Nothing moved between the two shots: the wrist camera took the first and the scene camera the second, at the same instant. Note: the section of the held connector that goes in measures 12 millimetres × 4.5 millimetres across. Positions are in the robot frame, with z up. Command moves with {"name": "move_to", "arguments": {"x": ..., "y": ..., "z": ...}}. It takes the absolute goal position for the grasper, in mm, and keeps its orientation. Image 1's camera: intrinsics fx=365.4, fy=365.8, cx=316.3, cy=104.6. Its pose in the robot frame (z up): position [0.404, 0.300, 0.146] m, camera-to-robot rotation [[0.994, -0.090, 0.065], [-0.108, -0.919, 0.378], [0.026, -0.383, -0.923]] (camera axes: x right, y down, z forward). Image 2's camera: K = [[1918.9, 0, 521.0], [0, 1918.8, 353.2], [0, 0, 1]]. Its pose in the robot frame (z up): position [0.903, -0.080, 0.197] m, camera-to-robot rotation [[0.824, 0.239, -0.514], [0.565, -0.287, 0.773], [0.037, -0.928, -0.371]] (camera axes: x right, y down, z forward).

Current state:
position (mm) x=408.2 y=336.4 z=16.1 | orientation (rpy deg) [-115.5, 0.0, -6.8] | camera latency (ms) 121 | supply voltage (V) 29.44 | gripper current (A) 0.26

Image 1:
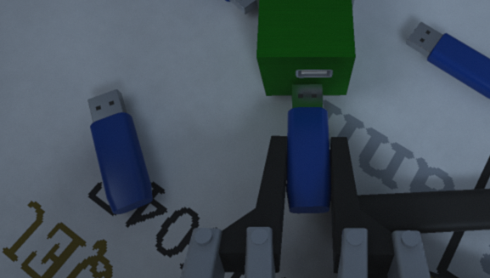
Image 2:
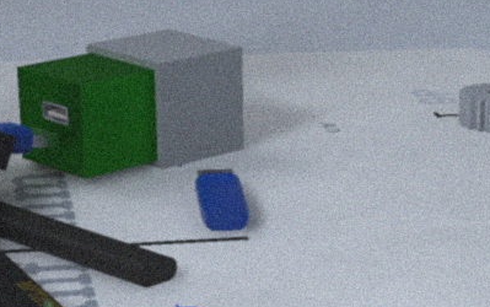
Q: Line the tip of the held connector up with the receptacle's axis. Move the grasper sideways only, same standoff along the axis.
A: {"name": "move_to", "arguments": {"x": 410.8, "y": 336.2, "z": 25.0}}
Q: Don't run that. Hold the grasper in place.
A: {"name": "move_to", "arguments": {"x": 408.2, "y": 336.4, "z": 16.1}}
